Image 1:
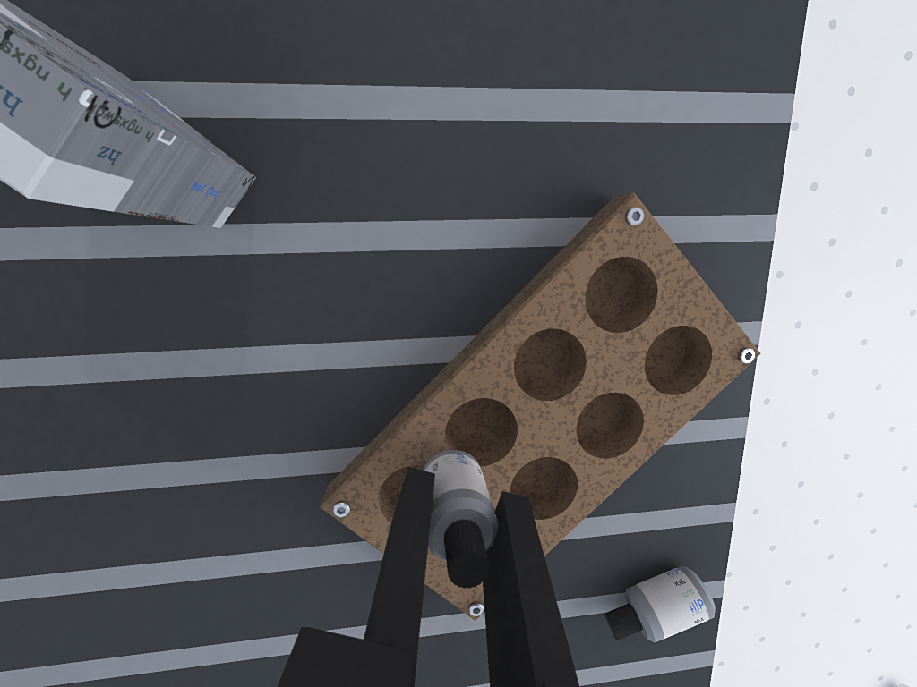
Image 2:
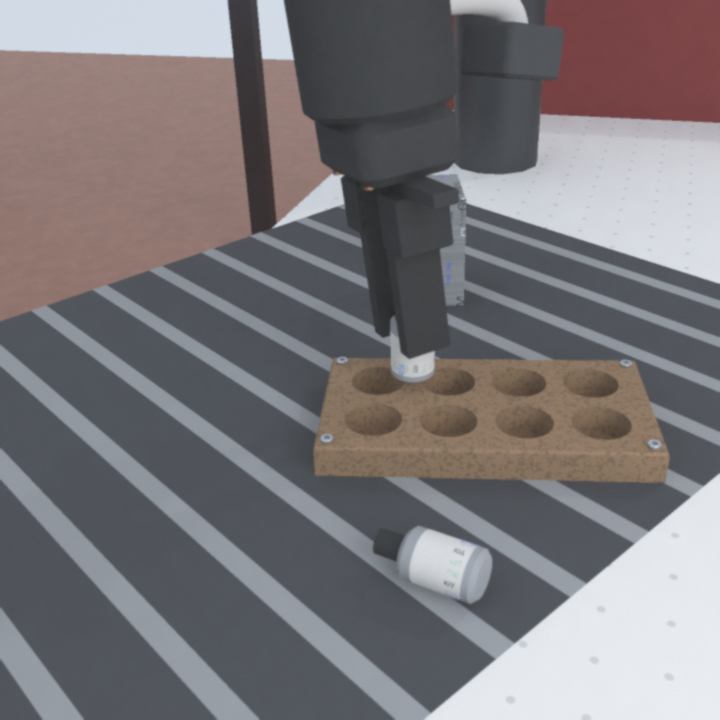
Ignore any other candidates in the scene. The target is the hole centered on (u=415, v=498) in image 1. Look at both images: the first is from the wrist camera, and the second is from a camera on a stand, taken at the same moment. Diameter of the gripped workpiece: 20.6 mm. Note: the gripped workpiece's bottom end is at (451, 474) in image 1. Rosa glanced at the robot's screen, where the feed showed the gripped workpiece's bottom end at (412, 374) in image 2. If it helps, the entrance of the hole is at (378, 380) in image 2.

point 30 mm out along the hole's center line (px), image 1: (416, 560)
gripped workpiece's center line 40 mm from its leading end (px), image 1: (467, 561)
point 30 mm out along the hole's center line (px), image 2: (376, 326)
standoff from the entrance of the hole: 4.3 mm
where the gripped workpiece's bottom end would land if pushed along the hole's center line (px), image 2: (412, 382)
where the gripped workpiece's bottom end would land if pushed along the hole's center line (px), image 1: (450, 467)
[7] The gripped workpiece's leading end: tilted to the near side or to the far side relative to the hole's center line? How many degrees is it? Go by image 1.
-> 0°
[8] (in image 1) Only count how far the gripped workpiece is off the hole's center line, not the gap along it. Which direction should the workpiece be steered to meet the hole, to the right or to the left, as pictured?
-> It should be steered to the left.
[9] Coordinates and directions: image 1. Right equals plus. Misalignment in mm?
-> 13.4 mm
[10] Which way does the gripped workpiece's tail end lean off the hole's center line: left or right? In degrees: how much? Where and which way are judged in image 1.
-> 0°
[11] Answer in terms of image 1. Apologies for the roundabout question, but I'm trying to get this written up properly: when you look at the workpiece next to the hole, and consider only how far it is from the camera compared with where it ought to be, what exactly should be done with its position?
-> Move it farther from the camera
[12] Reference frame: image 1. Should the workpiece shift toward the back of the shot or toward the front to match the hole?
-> Toward the back
